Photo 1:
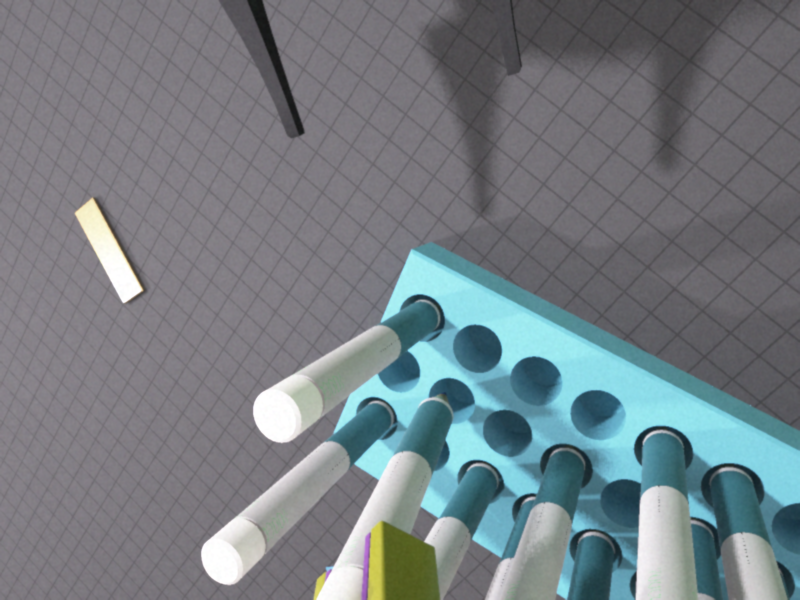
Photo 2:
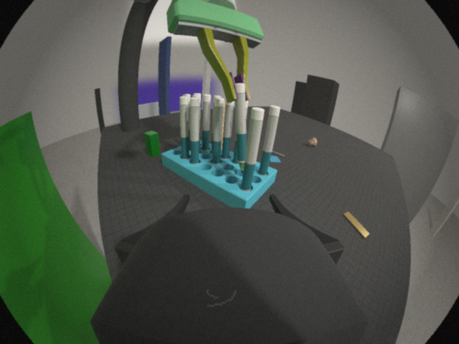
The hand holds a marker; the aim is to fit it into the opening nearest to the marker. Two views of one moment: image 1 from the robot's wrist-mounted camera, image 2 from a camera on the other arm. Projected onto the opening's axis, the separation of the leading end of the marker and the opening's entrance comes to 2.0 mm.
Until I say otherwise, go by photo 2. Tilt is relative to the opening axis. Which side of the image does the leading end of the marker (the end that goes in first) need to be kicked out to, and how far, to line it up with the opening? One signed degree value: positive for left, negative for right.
7.9°
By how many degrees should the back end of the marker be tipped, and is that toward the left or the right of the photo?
7.9°, toward the right.
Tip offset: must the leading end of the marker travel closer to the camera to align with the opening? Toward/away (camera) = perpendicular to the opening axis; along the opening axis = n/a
No
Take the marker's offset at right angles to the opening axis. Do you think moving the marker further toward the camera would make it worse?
Yes
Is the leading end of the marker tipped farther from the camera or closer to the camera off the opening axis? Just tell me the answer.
Closer
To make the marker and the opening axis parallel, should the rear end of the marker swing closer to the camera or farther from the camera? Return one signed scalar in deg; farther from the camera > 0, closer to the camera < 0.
-2.2
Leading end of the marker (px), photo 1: x=444, y=393
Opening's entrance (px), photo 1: x=451, y=400
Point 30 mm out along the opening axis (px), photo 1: x=424, y=432
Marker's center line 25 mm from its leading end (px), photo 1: x=432, y=421
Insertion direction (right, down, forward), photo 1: [0.37, -0.21, 0.90]
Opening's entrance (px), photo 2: x=240, y=172
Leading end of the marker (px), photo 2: x=242, y=173
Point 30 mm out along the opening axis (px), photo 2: x=243, y=154
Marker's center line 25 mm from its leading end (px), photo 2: x=241, y=157
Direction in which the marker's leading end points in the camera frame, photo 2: [0.05, 0.87, 0.48]
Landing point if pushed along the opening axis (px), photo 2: x=241, y=174
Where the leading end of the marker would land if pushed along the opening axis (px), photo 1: x=446, y=391
